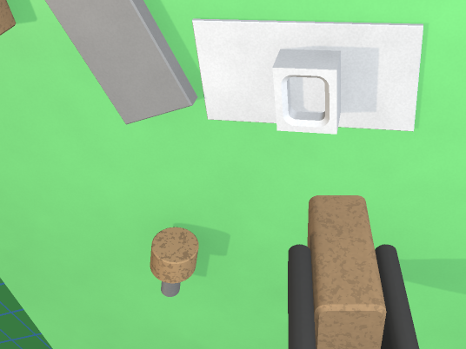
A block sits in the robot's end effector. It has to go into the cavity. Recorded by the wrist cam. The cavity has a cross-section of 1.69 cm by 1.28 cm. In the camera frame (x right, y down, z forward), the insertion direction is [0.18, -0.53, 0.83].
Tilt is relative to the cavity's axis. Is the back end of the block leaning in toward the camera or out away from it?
toward
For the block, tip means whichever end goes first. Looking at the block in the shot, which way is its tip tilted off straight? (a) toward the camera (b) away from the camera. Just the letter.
b
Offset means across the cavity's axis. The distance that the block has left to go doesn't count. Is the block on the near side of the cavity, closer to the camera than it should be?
Yes
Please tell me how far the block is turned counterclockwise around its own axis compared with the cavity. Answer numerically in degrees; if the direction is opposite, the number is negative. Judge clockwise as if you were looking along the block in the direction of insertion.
-3
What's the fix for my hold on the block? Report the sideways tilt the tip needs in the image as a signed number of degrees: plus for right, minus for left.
10°
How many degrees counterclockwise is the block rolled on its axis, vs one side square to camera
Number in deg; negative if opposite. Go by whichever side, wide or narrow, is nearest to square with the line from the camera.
-7
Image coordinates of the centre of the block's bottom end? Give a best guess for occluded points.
x=335, y=221
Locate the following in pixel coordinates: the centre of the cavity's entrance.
x=305, y=101
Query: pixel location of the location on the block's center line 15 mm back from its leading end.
x=341, y=276
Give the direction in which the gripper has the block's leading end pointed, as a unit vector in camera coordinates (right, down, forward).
[0.00, -0.53, 0.85]
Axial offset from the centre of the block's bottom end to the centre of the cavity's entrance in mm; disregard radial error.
66.0 mm
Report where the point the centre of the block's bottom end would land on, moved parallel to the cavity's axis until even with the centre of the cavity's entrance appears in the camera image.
x=356, y=74
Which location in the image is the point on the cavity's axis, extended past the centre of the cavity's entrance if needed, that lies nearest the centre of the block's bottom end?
x=263, y=250
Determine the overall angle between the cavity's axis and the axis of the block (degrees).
10
